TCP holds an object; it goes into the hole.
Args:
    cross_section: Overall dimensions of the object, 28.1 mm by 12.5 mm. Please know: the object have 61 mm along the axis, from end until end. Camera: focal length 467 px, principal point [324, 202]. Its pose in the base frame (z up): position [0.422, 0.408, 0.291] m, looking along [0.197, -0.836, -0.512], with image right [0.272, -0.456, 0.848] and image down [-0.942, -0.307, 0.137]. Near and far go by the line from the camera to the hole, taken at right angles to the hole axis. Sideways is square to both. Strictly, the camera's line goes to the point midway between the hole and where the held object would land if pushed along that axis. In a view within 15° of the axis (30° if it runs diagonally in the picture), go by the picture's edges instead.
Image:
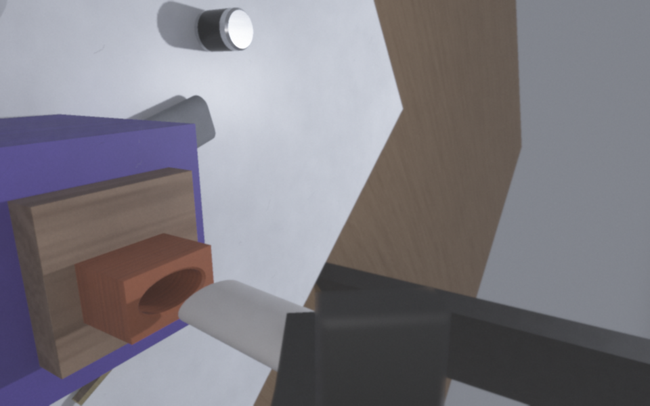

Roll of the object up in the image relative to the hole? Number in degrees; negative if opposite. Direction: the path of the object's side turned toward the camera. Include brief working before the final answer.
Across its leading end, its midline runs from [210, 284] to [213, 315]
Matched to the hole, that would run from [210, 284] to [213, 315]
So it's rolled about 0°
Final answer: 0
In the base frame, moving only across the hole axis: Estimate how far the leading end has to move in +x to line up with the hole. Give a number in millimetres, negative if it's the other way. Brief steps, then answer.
Move down in the image ≈ 1.3 mm, along [-1.00, 0.09, 0.00]
Move away from the camera ≈ -5.0 mm, along [-0.09, -1.00, 0.00]
x: 1.3 × -1.0 + -5.0 × -0.09 = -0.8 mm
Final answer: -0.8
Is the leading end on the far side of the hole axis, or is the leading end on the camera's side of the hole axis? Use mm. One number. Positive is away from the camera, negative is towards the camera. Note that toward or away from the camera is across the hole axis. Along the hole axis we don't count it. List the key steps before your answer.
Leading end at [212, 300], hole at [174, 291]
Gap along the axis ≈ 14.1 mm
Pushed straight in, it lands at [185, 291]
Its miss has a component of 9.7 px away from the camera
Scale that way ≈ 1.94 px/mm
Offset = 9.7 / 1.94 = 5.0 mm
Final answer: 5.0
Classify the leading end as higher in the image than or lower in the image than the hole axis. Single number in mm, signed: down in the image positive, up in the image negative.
-1.3
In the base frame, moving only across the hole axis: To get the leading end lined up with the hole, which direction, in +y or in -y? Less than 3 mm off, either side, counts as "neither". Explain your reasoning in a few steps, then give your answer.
Move down in the image ≈ 1.3 mm, along [-1.00, 0.09, 0.00]
Move away from the camera ≈ -5.0 mm, along [-0.09, -1.00, 0.00]
y: 1.3 × 0.09 + -5.0 × -1.0 = 5.1 mm
Final answer: +y
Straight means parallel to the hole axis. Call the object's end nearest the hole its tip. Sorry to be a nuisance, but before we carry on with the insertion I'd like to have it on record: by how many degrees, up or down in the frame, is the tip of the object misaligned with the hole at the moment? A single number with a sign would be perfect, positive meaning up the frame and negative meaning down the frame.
+4°
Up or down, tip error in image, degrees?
Up 4°
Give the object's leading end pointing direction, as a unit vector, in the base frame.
[0.06, -0.12, -0.99]
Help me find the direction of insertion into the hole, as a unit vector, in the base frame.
[0.00, 0.00, -1.00]
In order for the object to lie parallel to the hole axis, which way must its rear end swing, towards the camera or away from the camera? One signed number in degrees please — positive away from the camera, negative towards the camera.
7
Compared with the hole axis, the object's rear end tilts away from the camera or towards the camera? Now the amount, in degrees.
Towards, 7°
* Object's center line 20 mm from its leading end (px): [249, 317]
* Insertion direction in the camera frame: [-0.85, -0.14, 0.51]
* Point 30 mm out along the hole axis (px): [235, 312]
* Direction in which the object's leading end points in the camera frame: [-0.77, -0.15, 0.62]
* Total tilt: 8°
